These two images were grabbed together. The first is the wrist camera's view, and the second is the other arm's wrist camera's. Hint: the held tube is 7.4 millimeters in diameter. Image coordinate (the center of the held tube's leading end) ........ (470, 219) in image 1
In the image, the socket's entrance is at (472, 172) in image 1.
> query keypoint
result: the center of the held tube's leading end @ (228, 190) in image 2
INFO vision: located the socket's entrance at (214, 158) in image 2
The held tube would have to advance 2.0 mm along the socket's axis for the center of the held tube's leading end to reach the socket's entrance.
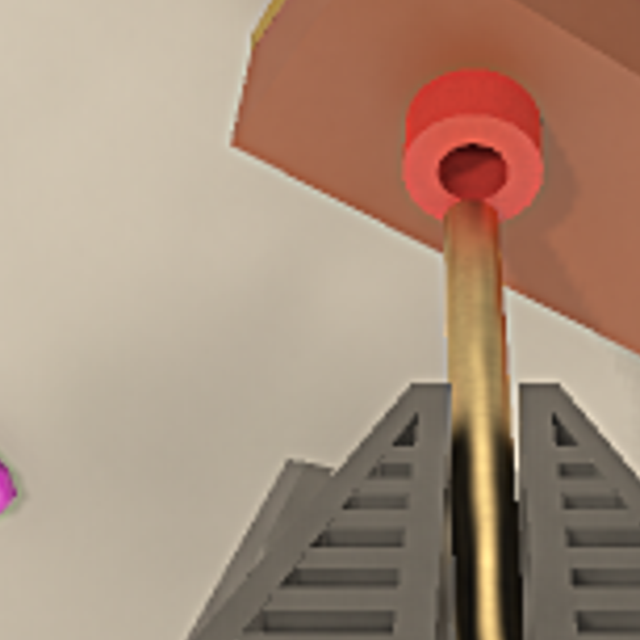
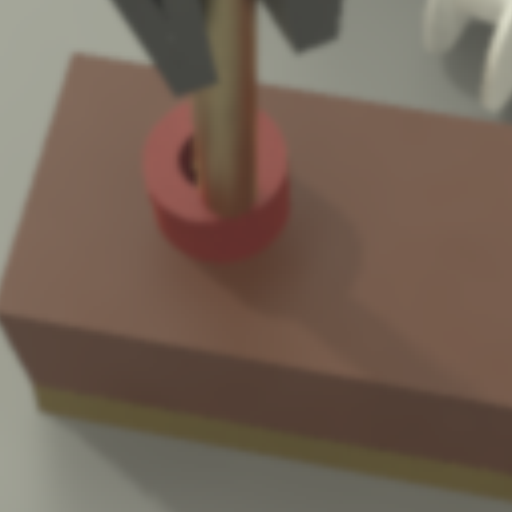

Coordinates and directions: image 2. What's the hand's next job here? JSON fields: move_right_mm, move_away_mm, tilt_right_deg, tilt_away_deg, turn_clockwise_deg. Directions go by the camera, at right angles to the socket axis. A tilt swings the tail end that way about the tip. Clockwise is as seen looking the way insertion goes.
{"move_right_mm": -1.1, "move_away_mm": 6.2, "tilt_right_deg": -3, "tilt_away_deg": 4, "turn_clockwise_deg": 0}
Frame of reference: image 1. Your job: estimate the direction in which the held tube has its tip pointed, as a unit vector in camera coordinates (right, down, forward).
[-0.04, -0.74, 0.68]
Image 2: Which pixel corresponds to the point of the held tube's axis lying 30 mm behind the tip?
(221, 50)
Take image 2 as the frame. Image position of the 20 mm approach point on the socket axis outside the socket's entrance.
(196, 59)
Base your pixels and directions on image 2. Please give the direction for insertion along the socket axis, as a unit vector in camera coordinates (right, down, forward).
[0.02, 0.31, 0.95]
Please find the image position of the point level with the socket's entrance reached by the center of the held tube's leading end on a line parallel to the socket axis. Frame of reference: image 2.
(230, 199)
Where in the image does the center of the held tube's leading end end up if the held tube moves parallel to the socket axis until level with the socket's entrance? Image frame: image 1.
(471, 209)
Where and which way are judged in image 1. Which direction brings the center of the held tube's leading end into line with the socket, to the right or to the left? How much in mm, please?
Right, 0.2 mm
